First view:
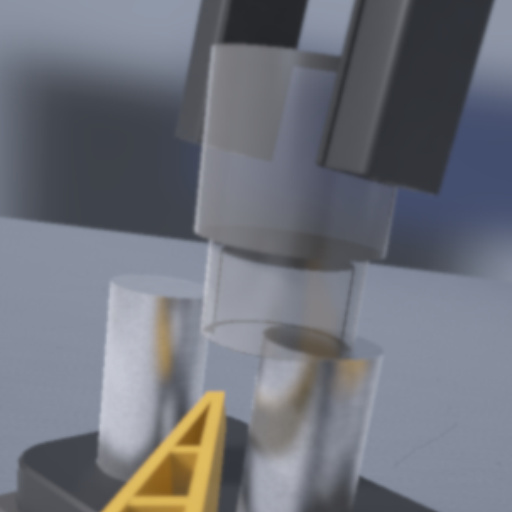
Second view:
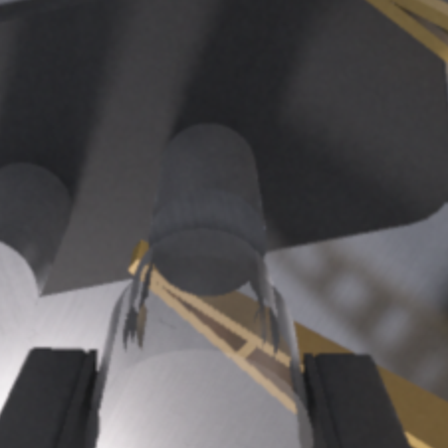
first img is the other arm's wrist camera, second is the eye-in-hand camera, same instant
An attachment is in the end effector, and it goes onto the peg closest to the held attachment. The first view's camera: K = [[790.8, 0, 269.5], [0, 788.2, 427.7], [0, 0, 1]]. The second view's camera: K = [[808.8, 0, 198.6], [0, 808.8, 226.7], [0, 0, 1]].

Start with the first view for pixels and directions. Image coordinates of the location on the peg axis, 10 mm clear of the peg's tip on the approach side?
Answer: (333, 282)

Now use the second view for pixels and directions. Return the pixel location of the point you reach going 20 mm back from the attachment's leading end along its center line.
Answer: (200, 355)

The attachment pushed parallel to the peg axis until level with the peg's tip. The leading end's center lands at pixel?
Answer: (202, 290)

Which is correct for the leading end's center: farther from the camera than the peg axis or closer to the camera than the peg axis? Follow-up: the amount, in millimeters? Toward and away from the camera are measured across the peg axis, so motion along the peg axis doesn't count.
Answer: 8.9 mm farther

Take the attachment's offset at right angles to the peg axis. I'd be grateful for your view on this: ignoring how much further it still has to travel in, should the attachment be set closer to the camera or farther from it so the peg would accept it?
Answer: closer

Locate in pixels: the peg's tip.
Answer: (207, 244)

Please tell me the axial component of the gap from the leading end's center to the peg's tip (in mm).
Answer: 0.4

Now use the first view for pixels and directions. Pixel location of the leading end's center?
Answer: (277, 339)

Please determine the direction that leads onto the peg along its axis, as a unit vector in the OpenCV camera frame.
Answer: [-0.14, 0.93, 0.35]

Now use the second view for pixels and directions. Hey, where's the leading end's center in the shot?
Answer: (202, 291)

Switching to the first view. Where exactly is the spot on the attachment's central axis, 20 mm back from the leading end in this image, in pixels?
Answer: (294, 212)

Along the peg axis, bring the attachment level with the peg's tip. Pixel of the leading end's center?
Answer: (276, 341)

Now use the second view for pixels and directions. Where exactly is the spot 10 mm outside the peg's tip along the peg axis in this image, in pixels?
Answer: (207, 270)

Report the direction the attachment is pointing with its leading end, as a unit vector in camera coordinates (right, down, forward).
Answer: [0.01, -0.41, 0.91]

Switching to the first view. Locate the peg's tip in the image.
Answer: (323, 341)

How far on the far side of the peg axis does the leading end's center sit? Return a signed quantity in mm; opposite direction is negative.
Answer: -4.9

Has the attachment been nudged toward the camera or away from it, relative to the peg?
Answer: Toward it
